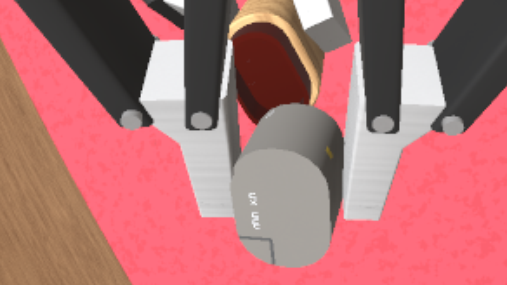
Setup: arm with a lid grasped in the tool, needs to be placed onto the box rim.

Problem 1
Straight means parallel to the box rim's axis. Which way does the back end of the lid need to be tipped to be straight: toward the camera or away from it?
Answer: The back end needs to be tipped toward the camera.
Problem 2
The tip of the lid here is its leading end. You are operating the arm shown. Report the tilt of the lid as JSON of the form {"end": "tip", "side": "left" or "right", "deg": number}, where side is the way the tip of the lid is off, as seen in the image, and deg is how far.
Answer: {"end": "tip", "side": "right", "deg": 7}
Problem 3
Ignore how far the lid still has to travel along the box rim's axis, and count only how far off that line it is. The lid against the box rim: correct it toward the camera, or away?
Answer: toward the camera
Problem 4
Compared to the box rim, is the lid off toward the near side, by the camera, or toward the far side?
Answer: Toward the far side, 18 mm.
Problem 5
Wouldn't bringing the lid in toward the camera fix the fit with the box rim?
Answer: Yes
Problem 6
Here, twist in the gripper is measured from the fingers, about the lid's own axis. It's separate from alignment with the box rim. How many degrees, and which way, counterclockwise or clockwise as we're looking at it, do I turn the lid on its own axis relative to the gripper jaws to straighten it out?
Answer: 5 degrees clockwise
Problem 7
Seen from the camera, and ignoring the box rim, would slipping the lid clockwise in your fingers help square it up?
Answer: Yes
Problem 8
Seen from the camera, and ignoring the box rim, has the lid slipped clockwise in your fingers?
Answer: No
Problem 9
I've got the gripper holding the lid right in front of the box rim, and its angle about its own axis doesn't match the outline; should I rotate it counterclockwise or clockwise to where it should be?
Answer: Rotate it 24° counterclockwise.
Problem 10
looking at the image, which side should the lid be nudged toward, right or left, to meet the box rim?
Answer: left
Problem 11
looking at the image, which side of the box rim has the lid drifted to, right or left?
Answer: right
